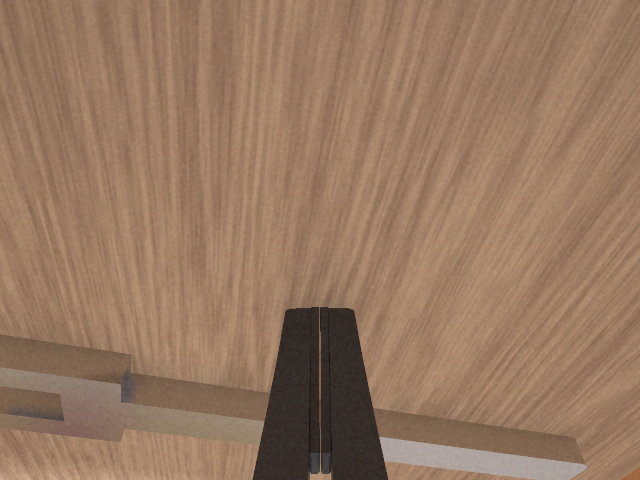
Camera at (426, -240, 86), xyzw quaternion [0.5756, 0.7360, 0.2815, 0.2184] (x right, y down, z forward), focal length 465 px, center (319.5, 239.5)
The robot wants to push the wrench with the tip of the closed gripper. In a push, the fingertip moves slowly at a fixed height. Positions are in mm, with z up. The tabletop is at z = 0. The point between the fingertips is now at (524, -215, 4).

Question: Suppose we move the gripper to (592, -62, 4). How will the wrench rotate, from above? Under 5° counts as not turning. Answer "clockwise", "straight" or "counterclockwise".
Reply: straight
